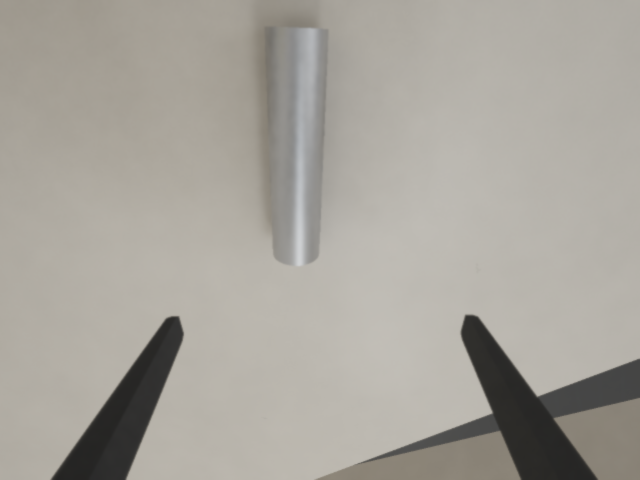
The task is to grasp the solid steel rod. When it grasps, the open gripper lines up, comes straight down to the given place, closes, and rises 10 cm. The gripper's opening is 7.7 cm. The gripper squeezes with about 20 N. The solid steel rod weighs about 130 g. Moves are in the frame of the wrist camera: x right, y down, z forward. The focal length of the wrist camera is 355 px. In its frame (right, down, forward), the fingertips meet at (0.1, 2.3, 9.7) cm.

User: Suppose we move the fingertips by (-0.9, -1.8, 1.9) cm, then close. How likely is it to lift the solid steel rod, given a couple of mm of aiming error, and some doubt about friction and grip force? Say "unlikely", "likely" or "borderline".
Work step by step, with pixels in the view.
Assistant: Open fingertips: (176, 256) and (411, 255)
Their height above the table: 2.4 cm
Way in: clear.
Between the pads: nothing. They close 0.6 cm short of it.
Answer: unlikely

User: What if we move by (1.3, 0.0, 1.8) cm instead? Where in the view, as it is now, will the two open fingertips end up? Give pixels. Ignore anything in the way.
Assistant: (242, 311) and (479, 310)

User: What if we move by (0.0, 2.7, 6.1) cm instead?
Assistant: (234, 352) and (407, 351)

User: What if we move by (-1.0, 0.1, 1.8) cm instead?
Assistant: (173, 314) and (410, 313)

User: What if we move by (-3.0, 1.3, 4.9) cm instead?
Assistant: (153, 328) and (341, 327)

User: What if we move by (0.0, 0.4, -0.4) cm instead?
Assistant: (175, 342) and (469, 341)
